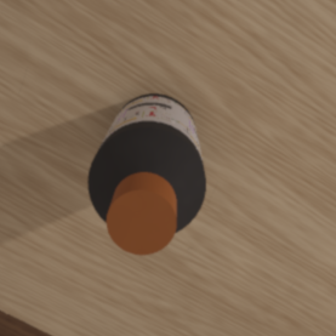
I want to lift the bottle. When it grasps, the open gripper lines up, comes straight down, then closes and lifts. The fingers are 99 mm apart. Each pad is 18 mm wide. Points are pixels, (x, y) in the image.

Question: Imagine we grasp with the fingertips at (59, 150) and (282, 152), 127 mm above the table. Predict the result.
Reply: A finger catches its edge, and pushes it aside.
